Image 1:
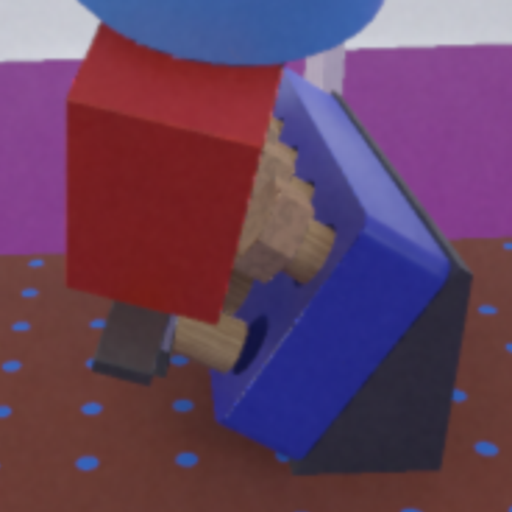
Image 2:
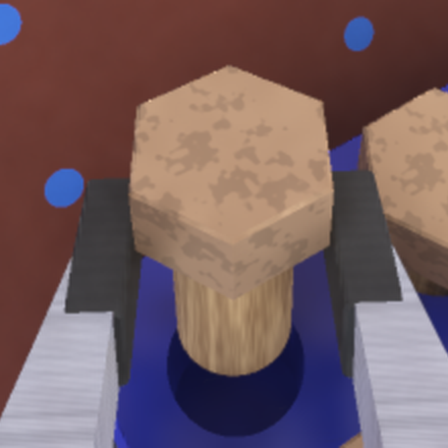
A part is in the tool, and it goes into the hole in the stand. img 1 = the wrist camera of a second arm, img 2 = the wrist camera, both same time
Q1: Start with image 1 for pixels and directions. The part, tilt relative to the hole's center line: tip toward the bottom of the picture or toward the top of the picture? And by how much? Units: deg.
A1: up, 5 degrees

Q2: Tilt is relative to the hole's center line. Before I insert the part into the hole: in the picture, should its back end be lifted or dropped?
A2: Lifted

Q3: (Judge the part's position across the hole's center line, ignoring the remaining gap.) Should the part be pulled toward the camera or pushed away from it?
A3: pulled

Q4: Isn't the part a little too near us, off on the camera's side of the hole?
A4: No

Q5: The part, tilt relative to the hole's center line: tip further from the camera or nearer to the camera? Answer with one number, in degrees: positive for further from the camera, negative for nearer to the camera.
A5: -6

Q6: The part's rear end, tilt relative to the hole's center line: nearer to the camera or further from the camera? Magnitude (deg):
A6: further, 6 degrees
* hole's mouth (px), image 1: (249, 344)
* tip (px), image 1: (234, 348)
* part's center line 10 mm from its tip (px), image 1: (207, 336)
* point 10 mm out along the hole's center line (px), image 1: (223, 331)
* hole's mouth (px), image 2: (235, 360)
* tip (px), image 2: (234, 318)
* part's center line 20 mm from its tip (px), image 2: (232, 242)
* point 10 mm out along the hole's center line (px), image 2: (235, 334)
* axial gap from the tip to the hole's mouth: 3 mm
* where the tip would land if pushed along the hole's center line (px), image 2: (234, 325)
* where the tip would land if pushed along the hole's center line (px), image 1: (241, 351)
